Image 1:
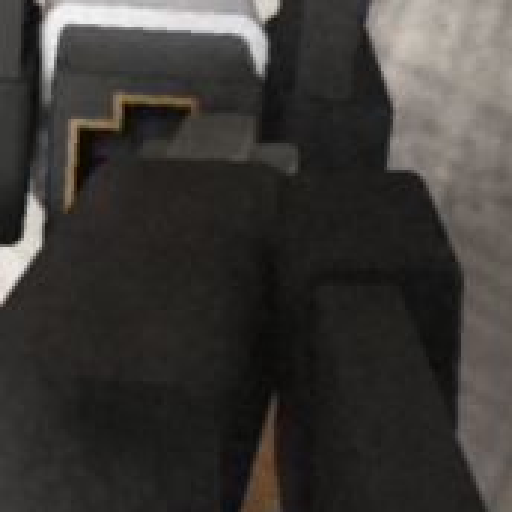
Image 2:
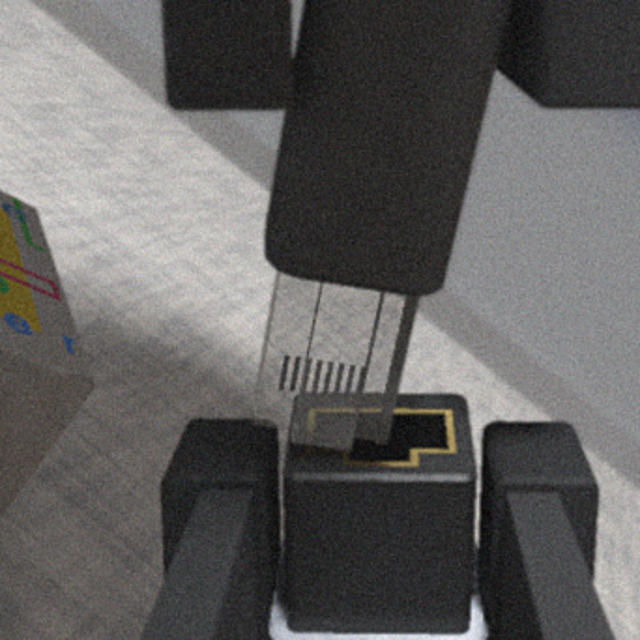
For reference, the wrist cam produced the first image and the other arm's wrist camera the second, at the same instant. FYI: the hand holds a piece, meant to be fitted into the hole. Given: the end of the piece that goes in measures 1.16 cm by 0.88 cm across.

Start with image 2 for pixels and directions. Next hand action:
Swing the piece's tail end 11 degrees left, pivoting on its tip. Roll it 5 degrees clockwise, as seen from its tail end. Move the piece 0.0054 m right. Then guide it straight in.
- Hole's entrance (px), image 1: (151, 173)
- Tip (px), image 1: (221, 182)
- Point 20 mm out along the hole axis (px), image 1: (156, 262)
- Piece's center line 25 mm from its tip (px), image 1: (169, 295)
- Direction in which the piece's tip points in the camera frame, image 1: [0.18, -0.23, 0.96]
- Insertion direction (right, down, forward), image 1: [-0.01, -0.25, 0.97]
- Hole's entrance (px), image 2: (380, 430)
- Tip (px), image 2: (319, 417)
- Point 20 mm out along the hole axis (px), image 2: (382, 215)
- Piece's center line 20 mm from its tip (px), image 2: (362, 204)
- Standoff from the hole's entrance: 0.0012 m
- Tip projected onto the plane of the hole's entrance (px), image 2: (319, 429)
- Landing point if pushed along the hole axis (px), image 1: (221, 178)
